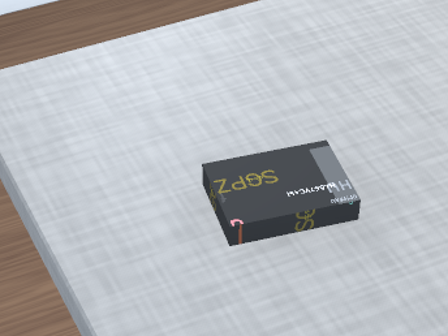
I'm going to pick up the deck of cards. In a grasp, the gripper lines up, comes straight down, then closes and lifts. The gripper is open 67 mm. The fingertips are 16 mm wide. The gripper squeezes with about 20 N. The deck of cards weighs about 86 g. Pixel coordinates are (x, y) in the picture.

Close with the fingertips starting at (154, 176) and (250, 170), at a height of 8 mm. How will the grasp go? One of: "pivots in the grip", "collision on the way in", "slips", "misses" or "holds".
collision on the way in
